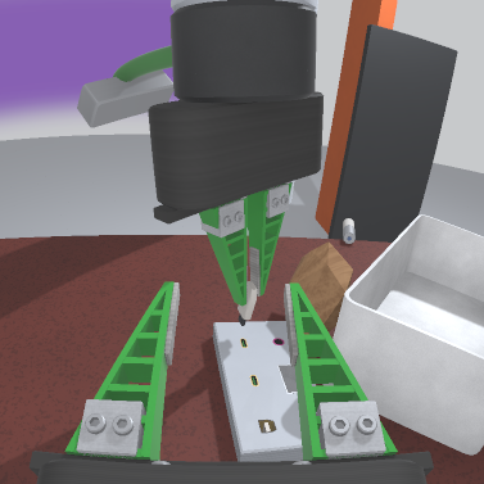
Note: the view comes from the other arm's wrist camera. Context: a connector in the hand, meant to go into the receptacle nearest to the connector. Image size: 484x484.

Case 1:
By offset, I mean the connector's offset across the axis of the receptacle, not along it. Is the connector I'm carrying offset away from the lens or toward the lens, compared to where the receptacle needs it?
It's offset away from the lens.

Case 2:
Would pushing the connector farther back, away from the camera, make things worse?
Yes

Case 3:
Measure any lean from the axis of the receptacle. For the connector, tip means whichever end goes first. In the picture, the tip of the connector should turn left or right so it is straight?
right

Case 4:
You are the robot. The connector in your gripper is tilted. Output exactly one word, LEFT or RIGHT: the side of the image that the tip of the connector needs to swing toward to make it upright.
RIGHT

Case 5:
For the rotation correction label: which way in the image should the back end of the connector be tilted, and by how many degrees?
Left, 9°

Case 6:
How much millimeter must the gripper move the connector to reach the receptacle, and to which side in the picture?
3.2 mm to the right

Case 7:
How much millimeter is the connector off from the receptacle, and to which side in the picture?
3.2 mm to the left

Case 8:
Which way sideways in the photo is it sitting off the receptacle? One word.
left
